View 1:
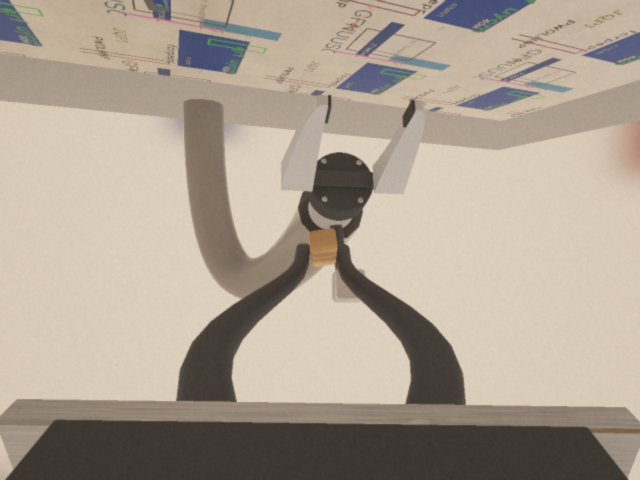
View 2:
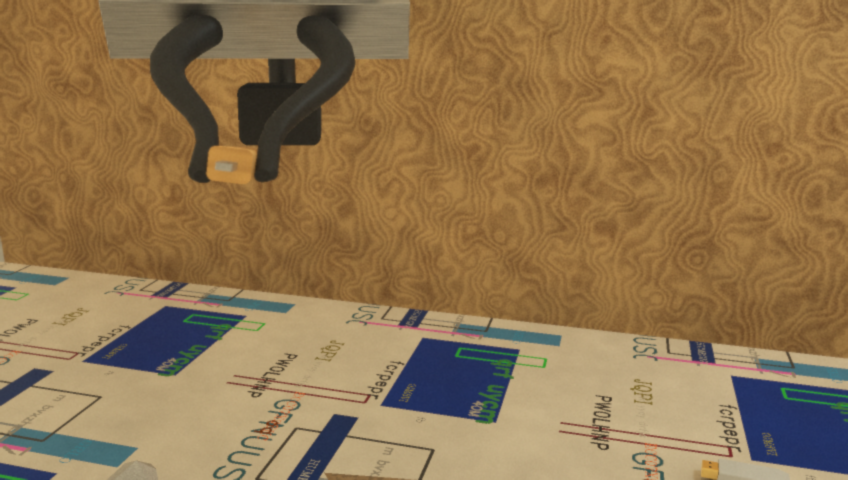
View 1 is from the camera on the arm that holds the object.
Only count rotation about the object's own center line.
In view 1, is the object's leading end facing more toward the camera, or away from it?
Away

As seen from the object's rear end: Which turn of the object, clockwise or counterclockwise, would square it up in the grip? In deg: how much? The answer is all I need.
8° clockwise
